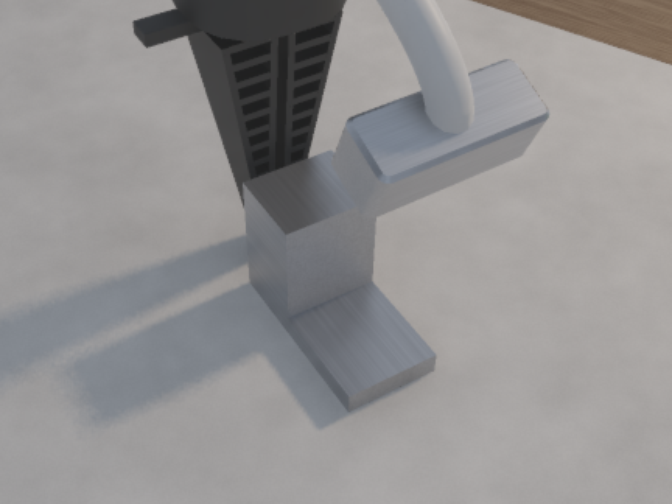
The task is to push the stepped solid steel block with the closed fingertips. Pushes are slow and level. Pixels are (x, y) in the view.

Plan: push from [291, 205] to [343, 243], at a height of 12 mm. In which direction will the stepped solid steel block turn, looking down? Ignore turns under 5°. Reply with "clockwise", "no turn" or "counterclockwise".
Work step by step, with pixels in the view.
In the view, it goes mostly right.
The center of mass is at [319, 261]. Projected to the push's height, it's at [319, 280].
The push's line passes above the center of mass.
Pushing right, above the center of mass, turns it clockwise.
Answer: clockwise
